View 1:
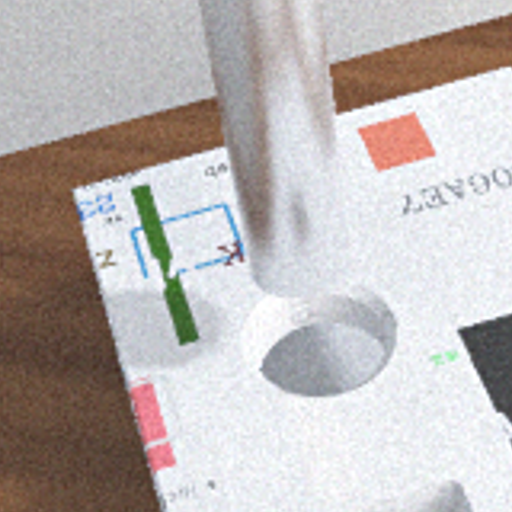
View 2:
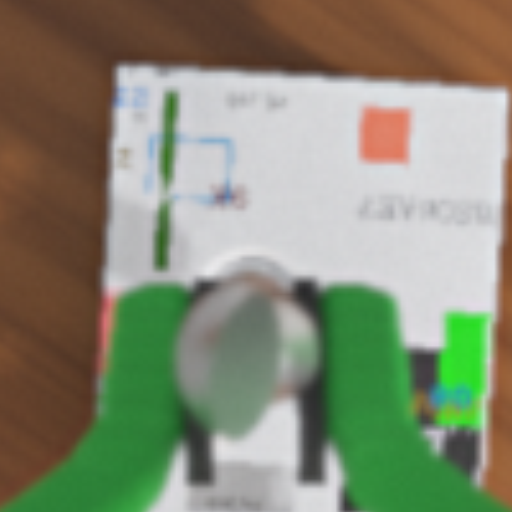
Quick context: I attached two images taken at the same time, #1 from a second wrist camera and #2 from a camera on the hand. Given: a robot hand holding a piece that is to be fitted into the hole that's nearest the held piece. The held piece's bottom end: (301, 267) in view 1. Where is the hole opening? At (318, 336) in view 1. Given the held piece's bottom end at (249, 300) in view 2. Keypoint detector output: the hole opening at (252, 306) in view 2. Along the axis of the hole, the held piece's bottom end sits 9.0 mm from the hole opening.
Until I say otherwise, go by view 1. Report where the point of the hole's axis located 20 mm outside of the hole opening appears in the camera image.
(295, 192)
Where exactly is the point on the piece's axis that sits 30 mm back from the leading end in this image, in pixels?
(263, 23)
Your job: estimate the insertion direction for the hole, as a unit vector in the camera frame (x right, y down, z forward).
[0.16, 0.73, 0.67]
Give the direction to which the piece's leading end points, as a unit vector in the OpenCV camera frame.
[0.16, 0.72, 0.67]
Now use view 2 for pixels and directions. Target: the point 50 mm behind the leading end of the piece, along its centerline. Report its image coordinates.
(248, 320)
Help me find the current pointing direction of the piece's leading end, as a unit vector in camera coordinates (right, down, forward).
[0.00, -0.04, 1.00]
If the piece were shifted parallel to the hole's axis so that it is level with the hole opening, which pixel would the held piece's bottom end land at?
(250, 297)
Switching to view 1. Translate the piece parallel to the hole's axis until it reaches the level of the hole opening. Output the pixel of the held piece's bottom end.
(311, 329)
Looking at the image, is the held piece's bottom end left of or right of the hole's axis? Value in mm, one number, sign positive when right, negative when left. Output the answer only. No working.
-0.5
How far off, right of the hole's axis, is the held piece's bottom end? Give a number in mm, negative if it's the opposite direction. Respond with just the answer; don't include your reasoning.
-0.5
